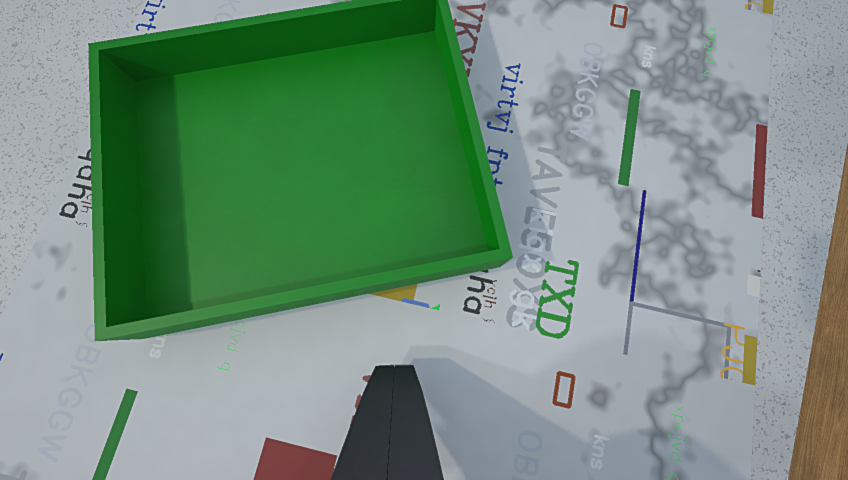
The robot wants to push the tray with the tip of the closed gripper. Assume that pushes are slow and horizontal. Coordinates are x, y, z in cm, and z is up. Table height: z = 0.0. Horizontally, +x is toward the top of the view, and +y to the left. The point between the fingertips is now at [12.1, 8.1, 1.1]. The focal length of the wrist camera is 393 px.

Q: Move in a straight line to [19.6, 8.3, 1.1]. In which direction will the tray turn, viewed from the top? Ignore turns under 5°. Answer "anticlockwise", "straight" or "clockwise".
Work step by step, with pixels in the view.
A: The push goes from [395, 370] to [392, 180].
In the view, it goes mostly up.
The center of mass is at [301, 162]. Projected to the push's height, it's at [298, 158].
The push's line passes right of the center of mass.
Pushing up, right of the center of mass, turns it counterclockwise.
Answer: anticlockwise

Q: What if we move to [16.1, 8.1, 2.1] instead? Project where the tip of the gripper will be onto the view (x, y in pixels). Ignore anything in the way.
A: [395, 259]

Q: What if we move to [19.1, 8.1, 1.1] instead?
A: [397, 191]
